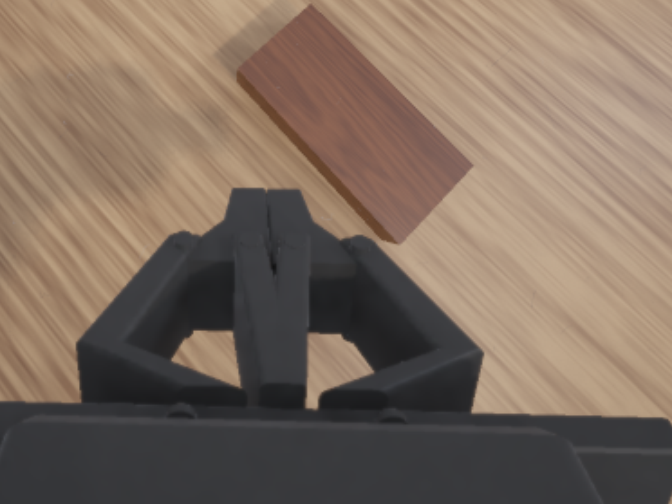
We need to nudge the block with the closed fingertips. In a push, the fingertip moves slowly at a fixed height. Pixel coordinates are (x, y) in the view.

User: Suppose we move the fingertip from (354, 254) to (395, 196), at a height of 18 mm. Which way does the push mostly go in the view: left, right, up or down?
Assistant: up

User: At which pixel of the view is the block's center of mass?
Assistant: (345, 120)

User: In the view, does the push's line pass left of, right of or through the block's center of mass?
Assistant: Right of it

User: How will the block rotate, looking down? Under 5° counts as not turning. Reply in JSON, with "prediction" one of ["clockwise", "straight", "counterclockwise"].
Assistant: {"prediction": "counterclockwise"}
